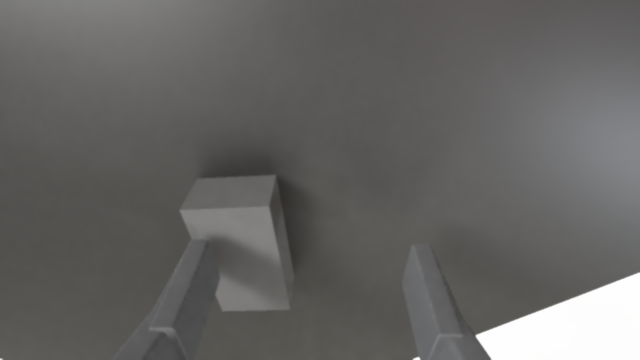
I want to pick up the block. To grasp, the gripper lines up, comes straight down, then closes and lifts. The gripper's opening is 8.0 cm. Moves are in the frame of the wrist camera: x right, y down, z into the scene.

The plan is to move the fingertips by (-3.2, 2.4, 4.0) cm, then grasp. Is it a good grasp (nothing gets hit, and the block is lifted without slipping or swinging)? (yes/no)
yes

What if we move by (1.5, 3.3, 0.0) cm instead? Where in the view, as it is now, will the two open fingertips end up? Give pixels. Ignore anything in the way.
(252, 338) and (442, 343)

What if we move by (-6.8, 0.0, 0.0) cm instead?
(54, 260) and (244, 264)
